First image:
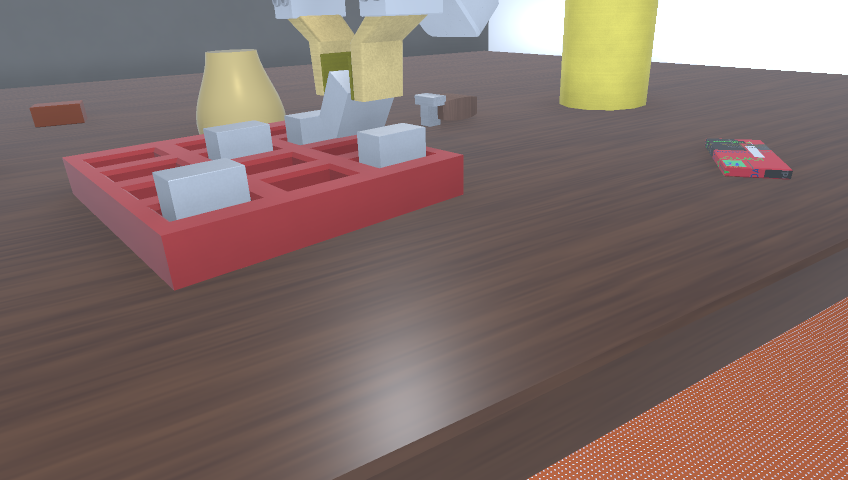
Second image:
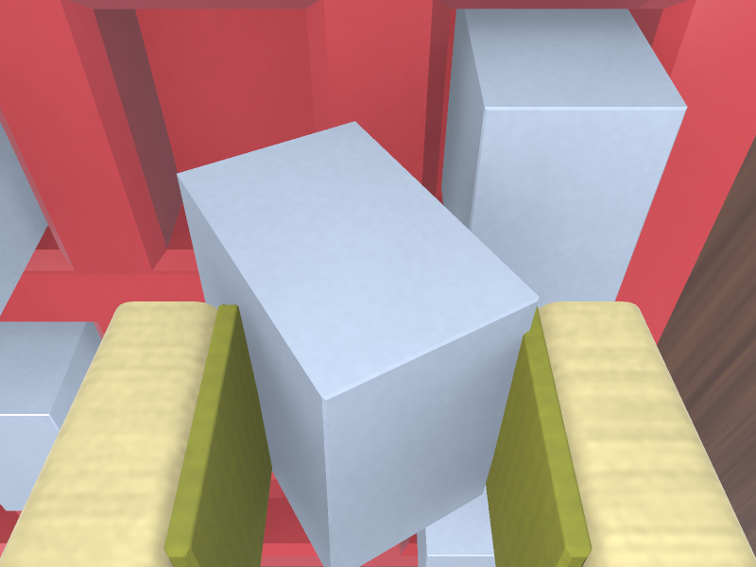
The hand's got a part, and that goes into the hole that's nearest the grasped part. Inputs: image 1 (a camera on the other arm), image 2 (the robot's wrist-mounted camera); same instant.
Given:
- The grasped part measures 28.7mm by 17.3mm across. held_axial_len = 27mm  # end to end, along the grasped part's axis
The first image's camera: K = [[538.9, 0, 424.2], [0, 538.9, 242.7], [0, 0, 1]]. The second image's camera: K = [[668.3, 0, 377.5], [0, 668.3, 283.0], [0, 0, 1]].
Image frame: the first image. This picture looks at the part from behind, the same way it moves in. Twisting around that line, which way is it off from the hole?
Clockwise.

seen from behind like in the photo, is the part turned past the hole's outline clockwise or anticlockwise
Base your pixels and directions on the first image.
clockwise

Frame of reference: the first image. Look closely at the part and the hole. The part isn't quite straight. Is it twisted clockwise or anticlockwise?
clockwise

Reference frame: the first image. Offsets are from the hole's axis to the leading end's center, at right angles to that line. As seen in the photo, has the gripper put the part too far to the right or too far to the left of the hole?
It has put it too far to the right.

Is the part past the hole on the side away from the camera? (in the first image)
No

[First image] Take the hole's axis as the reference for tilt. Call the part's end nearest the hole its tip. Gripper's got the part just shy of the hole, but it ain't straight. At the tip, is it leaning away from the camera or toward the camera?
Away

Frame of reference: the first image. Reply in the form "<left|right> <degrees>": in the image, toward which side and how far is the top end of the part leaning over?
right 17

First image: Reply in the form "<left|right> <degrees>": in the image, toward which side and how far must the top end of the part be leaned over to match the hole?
left 17

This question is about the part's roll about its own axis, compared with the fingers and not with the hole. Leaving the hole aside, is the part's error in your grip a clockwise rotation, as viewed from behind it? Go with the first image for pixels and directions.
Yes
